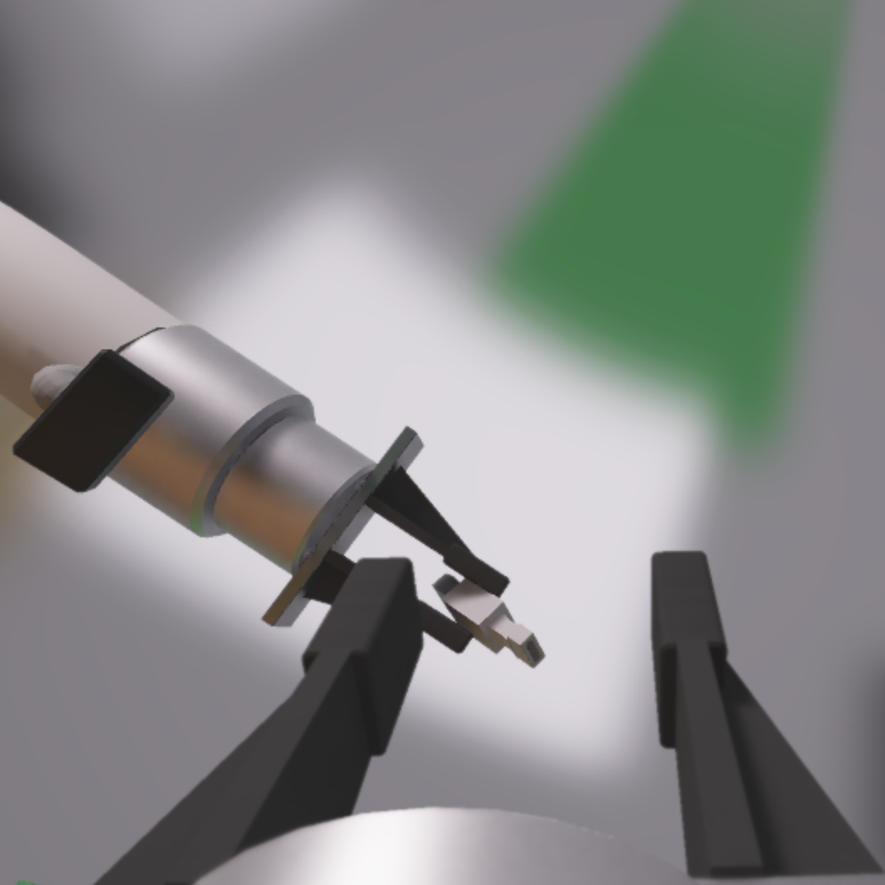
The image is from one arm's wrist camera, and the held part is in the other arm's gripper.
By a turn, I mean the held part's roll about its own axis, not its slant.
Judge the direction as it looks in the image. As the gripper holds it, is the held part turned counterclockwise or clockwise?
Clockwise
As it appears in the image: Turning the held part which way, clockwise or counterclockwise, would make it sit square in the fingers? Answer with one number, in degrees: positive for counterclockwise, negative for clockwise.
+18.3
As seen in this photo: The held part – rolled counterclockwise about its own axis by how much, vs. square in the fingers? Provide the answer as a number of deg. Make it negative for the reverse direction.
-18.3
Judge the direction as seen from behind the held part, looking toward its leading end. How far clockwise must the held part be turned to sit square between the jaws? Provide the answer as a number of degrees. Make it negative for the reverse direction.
+18.3
